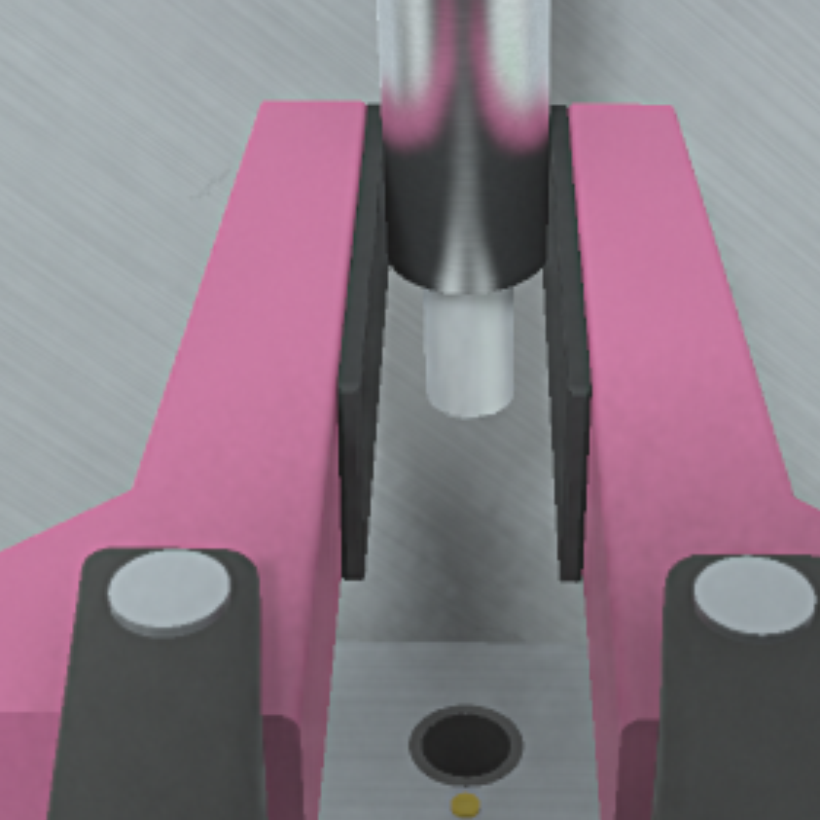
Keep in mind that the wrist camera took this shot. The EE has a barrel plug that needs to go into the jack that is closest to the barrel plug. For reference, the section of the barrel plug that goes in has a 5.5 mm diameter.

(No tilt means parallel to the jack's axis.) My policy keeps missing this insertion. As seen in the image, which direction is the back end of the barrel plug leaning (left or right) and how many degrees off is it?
Left, 2 degrees

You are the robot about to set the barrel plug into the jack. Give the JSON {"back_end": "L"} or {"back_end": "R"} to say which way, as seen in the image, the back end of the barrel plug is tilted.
{"back_end": "L"}

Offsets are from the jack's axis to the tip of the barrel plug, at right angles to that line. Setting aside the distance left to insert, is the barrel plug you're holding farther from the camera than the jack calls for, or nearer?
Farther

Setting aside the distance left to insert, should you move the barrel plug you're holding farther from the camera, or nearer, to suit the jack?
Nearer

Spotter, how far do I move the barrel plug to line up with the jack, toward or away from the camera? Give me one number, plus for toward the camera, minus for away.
+0.8 mm
